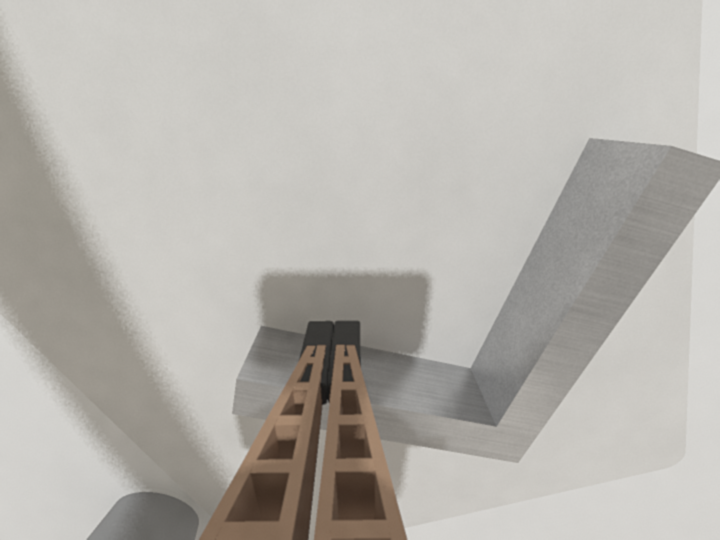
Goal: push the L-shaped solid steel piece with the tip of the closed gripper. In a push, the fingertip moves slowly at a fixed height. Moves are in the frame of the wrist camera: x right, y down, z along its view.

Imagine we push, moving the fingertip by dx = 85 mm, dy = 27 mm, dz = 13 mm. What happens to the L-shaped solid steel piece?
It slides along with almost no turn.
